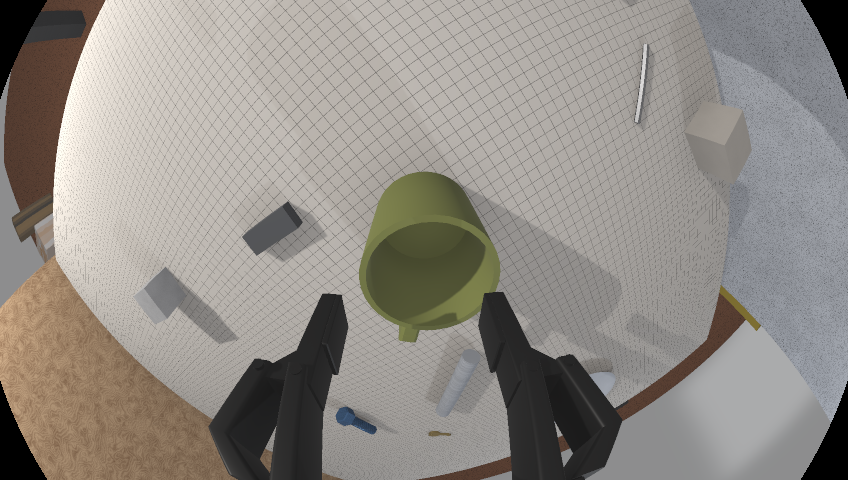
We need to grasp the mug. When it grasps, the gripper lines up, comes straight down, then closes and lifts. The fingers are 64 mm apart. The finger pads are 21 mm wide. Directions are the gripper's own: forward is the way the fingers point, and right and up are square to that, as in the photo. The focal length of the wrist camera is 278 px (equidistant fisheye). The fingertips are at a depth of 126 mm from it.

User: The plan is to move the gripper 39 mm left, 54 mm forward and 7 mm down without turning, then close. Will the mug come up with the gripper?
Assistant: Yes.
